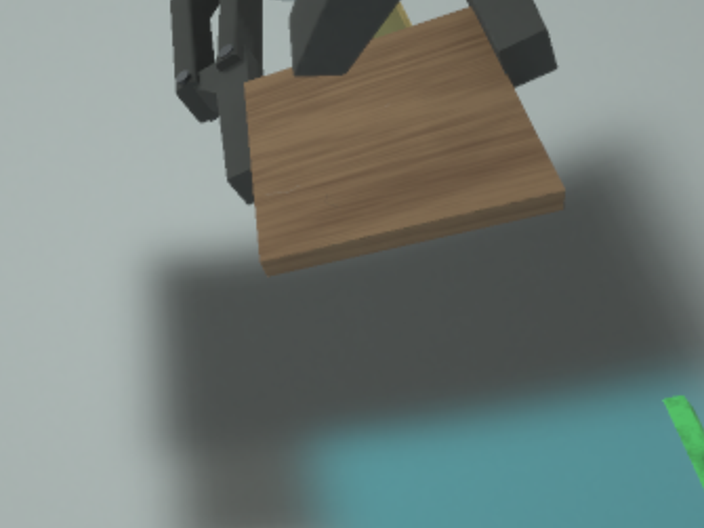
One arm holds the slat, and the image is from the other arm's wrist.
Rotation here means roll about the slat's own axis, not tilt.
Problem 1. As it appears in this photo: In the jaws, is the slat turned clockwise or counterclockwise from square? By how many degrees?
clockwise, 12°
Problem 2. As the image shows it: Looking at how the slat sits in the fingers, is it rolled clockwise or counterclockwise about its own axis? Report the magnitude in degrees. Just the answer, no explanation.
clockwise, 12°
